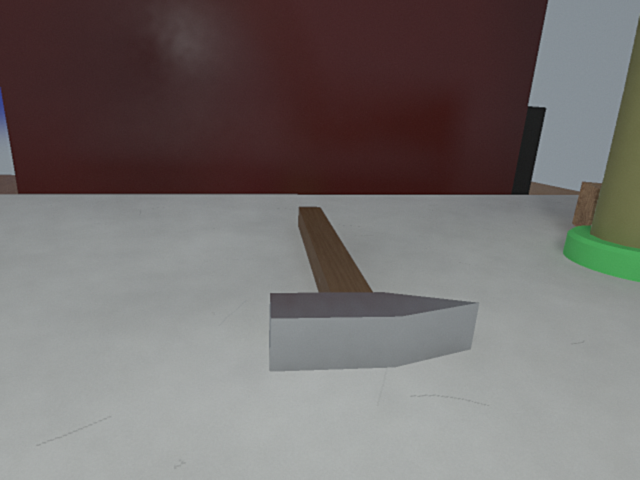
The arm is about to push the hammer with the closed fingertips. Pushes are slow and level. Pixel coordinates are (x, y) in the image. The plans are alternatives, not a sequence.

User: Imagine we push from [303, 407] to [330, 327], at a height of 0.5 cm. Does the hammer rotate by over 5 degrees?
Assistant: Yes.

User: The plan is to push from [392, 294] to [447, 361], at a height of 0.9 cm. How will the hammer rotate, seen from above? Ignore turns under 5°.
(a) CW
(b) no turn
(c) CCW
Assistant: a

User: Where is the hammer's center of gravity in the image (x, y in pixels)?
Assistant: [349, 313]
